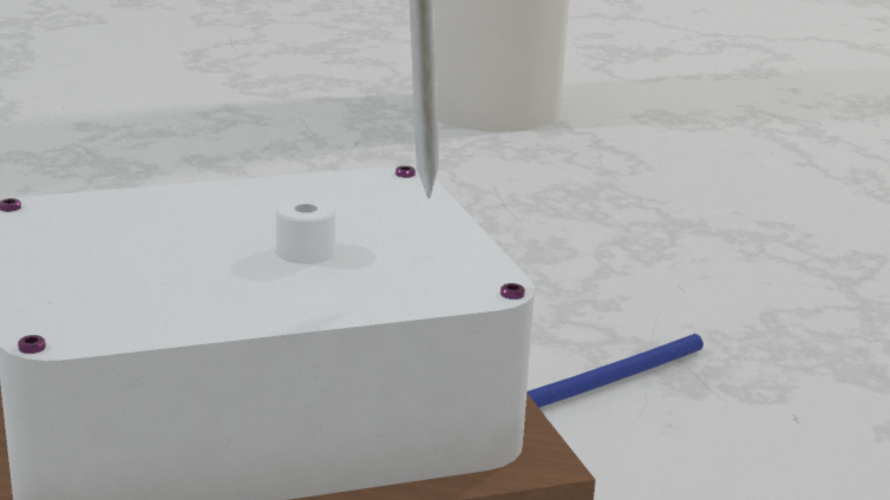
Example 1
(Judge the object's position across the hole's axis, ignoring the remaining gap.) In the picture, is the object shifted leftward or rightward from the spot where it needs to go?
It's shifted rightward.
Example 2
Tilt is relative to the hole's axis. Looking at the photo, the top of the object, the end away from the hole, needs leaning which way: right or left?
right
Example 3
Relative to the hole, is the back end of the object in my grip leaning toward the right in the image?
No
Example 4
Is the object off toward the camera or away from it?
toward
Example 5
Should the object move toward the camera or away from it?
away
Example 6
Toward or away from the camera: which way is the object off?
Toward the camera
